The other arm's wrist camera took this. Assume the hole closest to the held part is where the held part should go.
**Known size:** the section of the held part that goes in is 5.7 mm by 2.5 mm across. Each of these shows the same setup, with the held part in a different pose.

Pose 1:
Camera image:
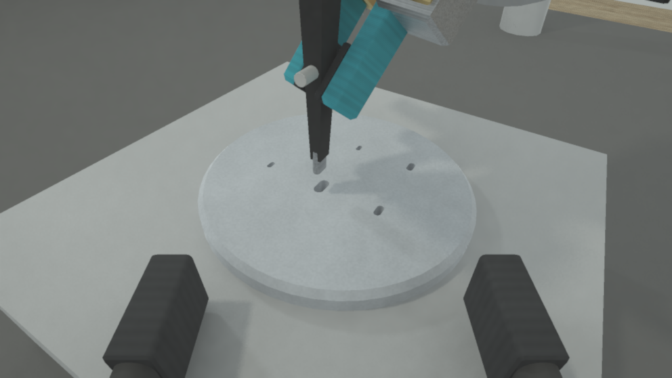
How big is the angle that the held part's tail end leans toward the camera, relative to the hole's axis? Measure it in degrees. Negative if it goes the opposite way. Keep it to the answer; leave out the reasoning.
-1

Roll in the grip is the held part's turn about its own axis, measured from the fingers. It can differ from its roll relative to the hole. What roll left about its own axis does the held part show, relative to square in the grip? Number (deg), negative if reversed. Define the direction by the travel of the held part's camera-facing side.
-22

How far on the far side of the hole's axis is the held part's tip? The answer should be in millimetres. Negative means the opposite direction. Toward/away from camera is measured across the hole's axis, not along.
-1.4

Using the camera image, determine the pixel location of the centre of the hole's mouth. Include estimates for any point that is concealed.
[321, 186]

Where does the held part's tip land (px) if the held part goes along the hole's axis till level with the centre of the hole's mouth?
[319, 189]

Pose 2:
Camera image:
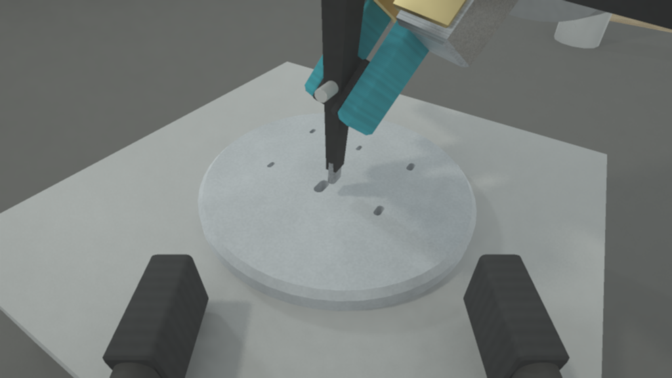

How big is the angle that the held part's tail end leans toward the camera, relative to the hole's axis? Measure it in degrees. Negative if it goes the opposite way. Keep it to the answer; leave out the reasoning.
0

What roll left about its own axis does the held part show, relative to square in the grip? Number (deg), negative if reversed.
-29

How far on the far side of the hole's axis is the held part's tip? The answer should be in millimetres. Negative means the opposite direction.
-2.1

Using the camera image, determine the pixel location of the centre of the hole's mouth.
[321, 186]

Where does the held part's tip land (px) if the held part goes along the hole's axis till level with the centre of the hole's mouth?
[333, 190]

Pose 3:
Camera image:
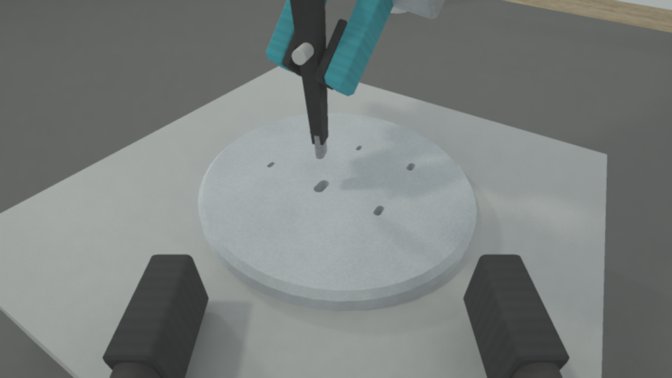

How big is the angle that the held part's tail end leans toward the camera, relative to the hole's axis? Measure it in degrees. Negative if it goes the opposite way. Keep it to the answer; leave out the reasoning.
-3

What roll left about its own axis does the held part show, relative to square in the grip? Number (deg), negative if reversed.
-14

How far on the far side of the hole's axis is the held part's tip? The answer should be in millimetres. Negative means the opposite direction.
0.1

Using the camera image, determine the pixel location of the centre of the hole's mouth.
[321, 186]

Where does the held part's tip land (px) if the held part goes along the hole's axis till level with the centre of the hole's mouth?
[320, 185]

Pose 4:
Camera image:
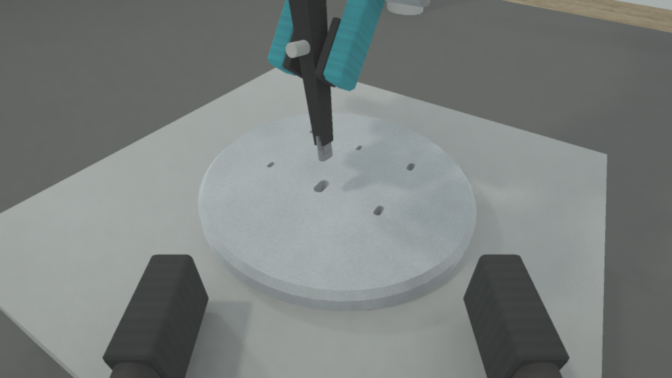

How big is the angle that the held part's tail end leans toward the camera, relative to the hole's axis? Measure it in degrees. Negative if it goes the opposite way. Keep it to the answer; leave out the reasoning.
-15

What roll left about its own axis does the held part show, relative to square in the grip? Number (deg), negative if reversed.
1

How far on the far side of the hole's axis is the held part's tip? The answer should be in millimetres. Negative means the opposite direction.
-0.7

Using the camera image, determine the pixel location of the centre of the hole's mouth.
[321, 186]

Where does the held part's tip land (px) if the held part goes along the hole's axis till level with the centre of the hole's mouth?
[324, 187]

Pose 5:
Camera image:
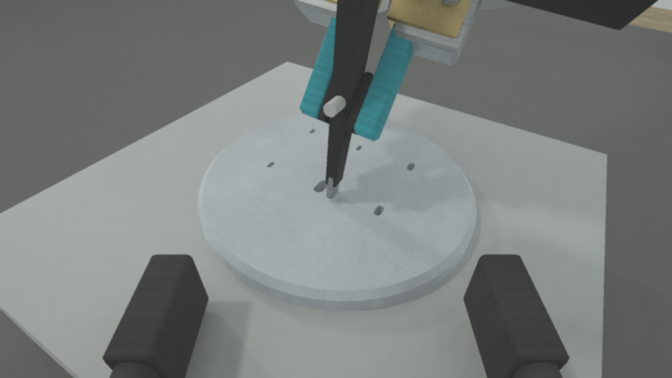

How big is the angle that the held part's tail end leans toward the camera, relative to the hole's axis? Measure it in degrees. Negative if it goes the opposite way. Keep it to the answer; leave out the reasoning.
-3

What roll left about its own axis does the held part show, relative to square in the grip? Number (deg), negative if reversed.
0

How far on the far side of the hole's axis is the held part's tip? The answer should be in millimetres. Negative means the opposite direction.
-5.4

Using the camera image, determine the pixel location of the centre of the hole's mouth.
[321, 186]

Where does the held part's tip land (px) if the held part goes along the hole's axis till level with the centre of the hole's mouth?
[332, 197]

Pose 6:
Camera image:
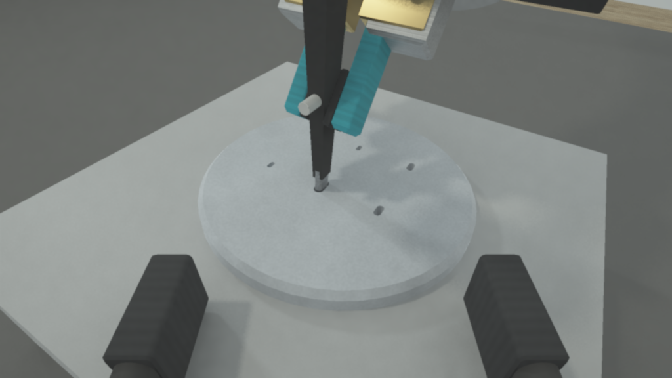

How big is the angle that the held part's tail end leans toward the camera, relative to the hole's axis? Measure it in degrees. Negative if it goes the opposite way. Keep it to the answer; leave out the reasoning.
0

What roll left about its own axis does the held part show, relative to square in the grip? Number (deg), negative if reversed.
0

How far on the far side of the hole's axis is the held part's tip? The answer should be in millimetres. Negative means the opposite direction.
0.0

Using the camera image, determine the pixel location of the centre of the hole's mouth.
[321, 186]

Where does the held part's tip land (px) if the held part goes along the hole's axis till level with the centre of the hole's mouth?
[321, 186]

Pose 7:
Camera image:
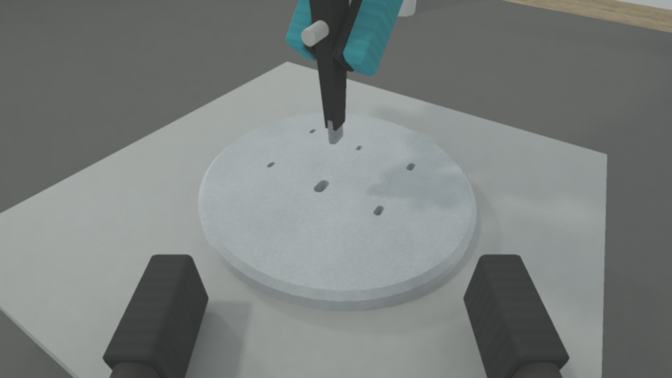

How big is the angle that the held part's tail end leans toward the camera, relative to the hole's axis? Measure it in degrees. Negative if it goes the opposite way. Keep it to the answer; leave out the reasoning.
3

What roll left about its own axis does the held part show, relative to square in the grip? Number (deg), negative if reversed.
0

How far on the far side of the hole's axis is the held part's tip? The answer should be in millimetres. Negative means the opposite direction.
-2.3

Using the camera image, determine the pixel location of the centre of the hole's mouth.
[321, 186]

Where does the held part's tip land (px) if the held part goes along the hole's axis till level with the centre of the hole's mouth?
[333, 191]
